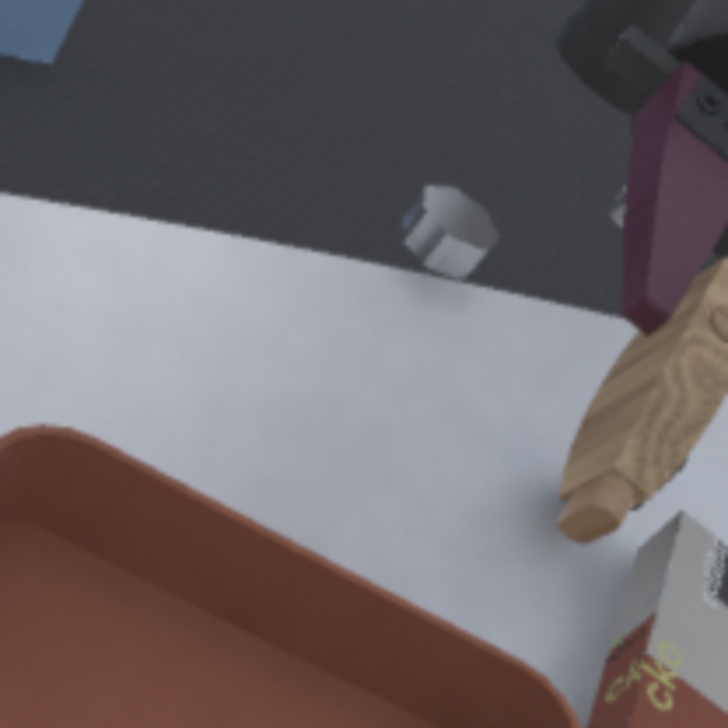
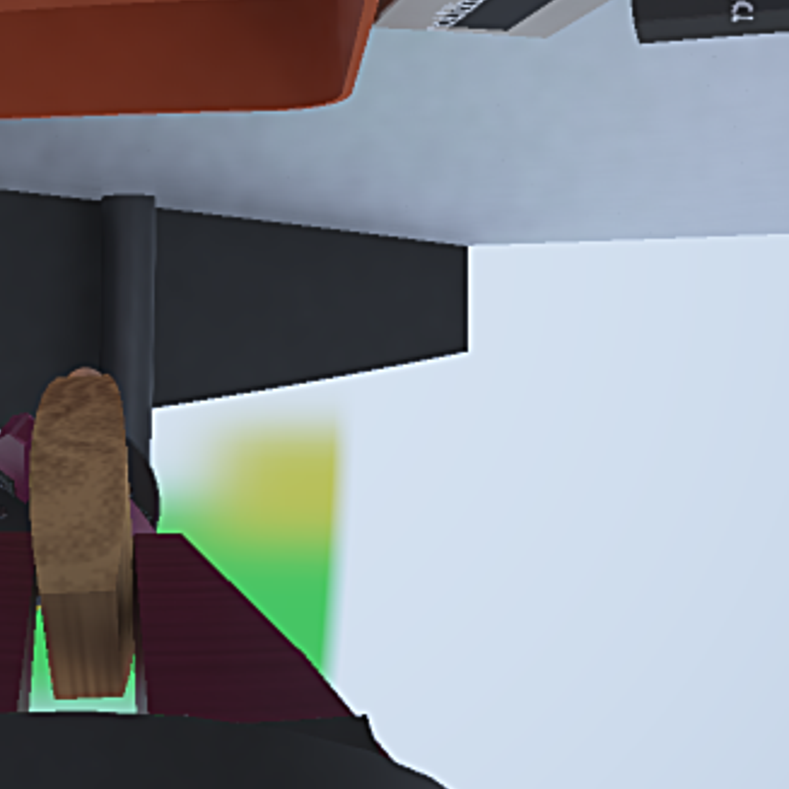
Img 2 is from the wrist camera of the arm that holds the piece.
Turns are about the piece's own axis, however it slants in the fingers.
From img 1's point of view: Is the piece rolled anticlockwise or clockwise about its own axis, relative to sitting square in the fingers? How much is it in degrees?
clockwise, 5°
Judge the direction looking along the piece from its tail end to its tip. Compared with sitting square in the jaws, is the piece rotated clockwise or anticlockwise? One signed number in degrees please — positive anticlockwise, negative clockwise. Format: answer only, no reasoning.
5
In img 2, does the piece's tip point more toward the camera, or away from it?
away
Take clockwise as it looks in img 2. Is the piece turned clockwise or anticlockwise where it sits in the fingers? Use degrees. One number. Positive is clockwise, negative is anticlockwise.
-5
